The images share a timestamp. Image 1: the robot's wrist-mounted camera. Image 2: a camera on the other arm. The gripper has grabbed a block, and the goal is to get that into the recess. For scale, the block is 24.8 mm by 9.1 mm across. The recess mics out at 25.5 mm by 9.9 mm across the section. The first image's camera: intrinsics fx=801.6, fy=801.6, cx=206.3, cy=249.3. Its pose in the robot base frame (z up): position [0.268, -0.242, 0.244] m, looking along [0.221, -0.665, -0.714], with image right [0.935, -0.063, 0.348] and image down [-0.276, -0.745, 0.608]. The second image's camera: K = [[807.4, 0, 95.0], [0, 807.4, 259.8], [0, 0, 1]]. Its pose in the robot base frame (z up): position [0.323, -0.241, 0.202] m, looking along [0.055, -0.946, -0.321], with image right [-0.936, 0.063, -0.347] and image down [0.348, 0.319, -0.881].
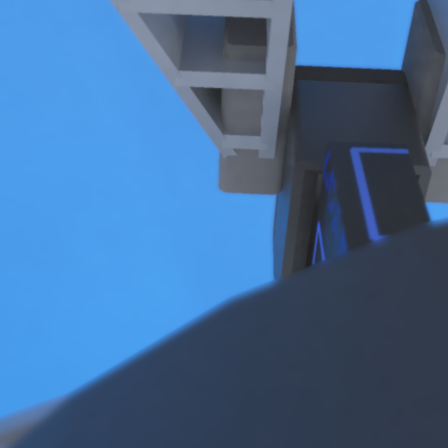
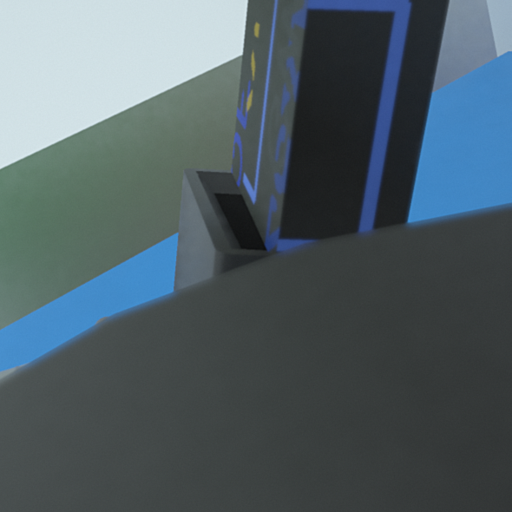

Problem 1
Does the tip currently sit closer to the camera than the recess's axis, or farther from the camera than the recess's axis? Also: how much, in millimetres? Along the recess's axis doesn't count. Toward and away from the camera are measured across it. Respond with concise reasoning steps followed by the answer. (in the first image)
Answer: The first image: tip at [352, 227], recess at [345, 261]
The second image: tip at [301, 214], recess at [281, 206]
Let g be the gap along the axis, d the offset away from the first image's camera, and s the offset to the right in the first image
s ≈ 1.4 mm
In the first image it looks -4.2 mm out along the axis: 0.68 g + 0.73 d - 0.01 s = -4.2
In the second image it looks -0.5 mm out along the axis: 0.97 g + 0.21 d - 0.1 s = -0.5
Solving: g = 1.1 mm, d = -6.7 mm
Final answer: 6.7 mm closer
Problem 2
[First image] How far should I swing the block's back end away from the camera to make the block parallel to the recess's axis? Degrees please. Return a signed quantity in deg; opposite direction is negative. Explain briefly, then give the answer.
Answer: Tip at [352, 227]
10 mm back along its center line: [362, 278]
If it were straight, that would be at [359, 283]
The difference has a component of 4.3 px closer to the camera
At about 6.12 px/mm, that's 4.3 / 6.12 = 0.7 mm
Its back end leans asin(0.7 / 10) = 4° that way, so its tip points farther from the camera
Final answer: 4
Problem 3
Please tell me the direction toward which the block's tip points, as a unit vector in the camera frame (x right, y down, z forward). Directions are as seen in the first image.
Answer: [0.03, -0.61, 0.79]
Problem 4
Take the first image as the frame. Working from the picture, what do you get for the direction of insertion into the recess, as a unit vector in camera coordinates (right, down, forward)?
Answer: [0.05, -0.67, 0.74]
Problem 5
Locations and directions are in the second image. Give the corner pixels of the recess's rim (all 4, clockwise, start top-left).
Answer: [215, 175], [303, 180], [373, 249], [252, 242]
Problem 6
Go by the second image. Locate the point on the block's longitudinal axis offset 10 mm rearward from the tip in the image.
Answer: [316, 101]
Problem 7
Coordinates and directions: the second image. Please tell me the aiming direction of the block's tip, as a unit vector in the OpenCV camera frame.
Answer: [-0.03, 0.92, 0.39]
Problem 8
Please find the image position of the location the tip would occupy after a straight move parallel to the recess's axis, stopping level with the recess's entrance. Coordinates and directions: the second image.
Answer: [299, 226]
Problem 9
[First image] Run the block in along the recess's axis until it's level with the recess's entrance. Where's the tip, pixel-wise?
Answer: [351, 222]
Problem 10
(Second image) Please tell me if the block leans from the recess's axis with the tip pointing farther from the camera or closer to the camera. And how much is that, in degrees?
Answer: 5° farther
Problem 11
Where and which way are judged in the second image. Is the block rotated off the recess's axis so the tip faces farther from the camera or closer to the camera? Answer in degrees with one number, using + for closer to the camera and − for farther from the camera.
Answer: -5
